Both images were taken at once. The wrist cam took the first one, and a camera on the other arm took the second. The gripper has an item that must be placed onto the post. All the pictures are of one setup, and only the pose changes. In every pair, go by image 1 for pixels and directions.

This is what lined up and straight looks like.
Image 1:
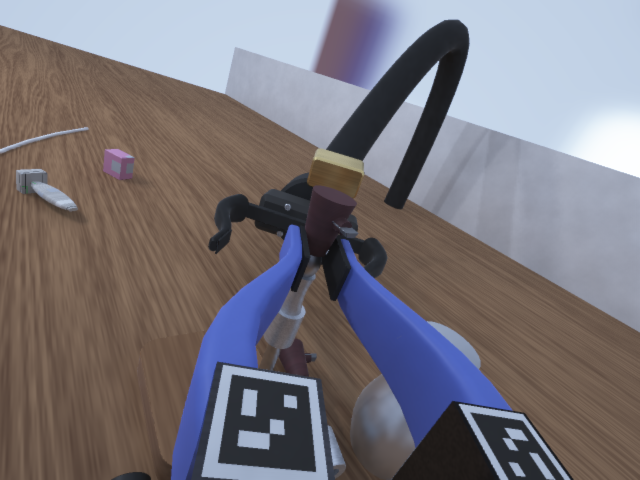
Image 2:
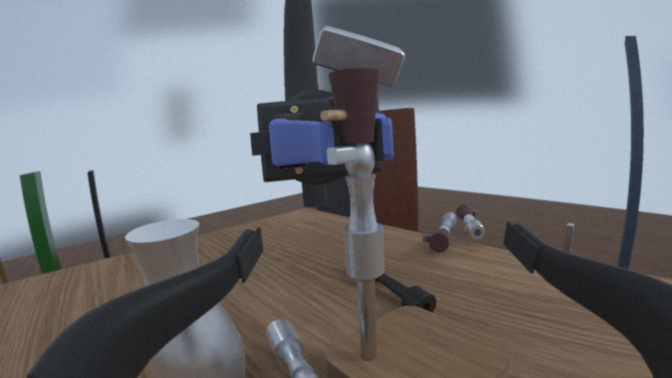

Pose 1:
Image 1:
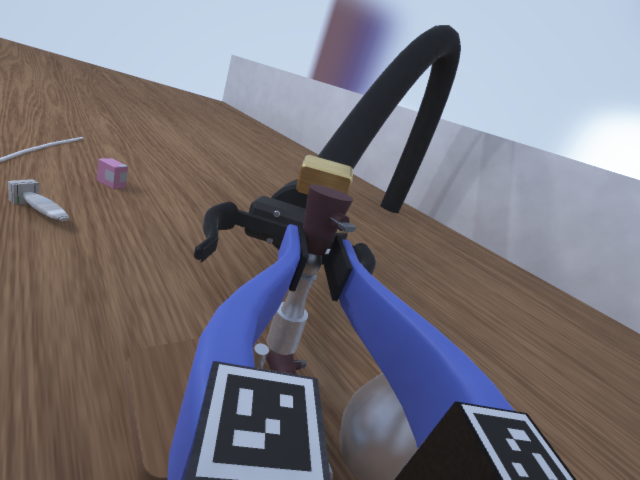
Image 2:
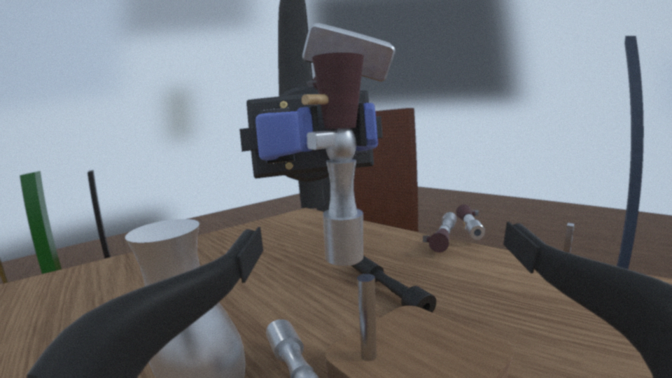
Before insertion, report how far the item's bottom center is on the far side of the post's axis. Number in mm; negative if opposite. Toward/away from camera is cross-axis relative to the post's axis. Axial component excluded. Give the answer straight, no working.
-1.4

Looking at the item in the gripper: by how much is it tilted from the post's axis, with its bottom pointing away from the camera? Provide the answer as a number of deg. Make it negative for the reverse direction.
-3.3

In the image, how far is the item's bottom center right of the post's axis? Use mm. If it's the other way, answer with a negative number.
8.1

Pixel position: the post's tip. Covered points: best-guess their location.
(261, 349)

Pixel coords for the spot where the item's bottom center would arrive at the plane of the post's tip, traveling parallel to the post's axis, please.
(276, 356)

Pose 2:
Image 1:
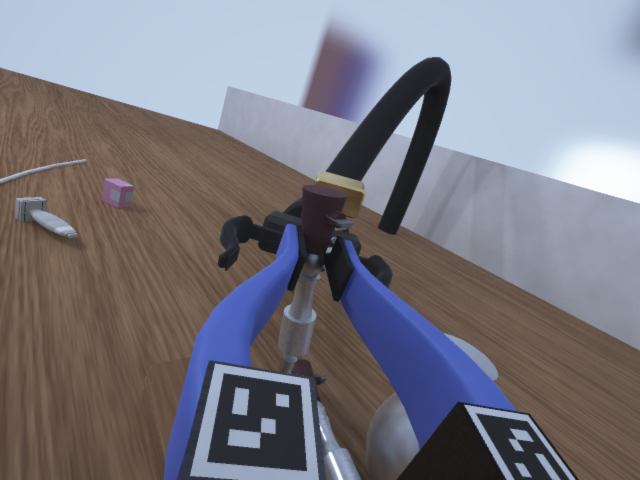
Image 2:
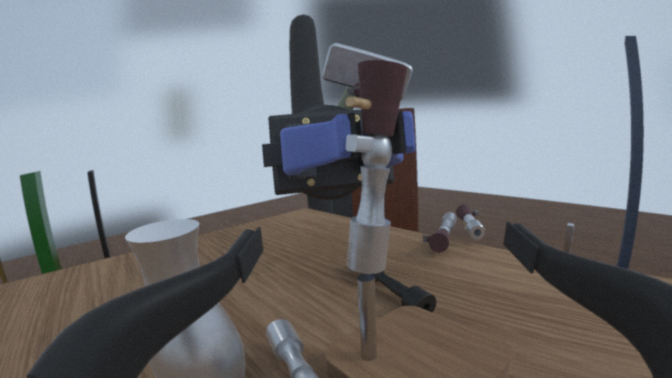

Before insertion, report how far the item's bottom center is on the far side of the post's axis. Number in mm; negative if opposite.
1.3

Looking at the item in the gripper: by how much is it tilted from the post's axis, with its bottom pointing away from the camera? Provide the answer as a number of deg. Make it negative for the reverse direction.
3.0

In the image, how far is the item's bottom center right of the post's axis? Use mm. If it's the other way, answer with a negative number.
-0.4

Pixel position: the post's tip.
(289, 357)

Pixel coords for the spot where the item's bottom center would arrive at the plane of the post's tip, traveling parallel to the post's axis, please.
(289, 355)

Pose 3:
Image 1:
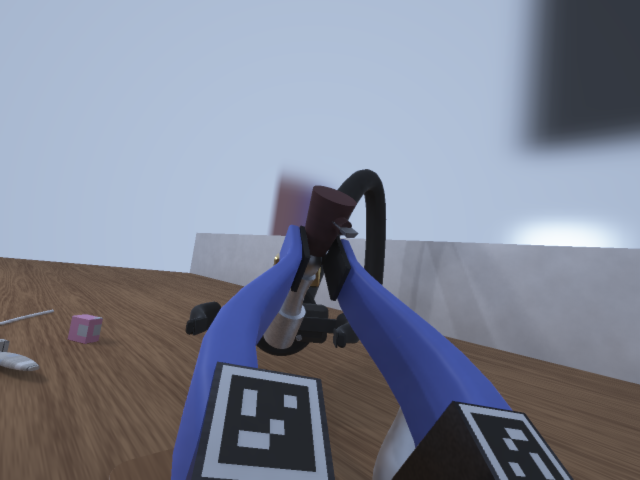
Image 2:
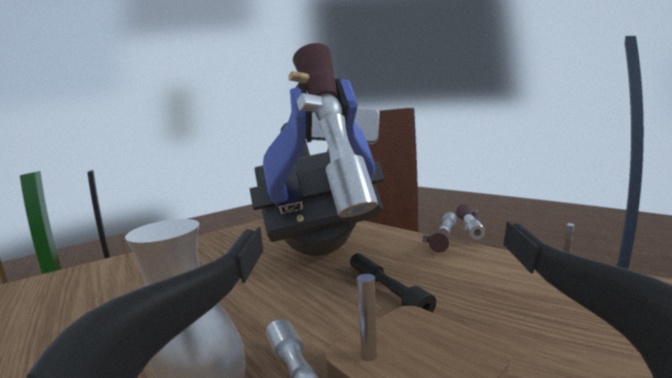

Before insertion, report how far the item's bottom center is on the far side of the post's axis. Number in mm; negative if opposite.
3.5

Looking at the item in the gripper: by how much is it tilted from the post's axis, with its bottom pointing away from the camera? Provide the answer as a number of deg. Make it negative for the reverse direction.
30.1

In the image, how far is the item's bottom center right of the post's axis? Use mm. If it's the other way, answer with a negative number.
1.8

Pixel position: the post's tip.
(265, 402)

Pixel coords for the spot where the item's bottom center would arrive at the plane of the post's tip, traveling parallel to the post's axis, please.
(269, 399)
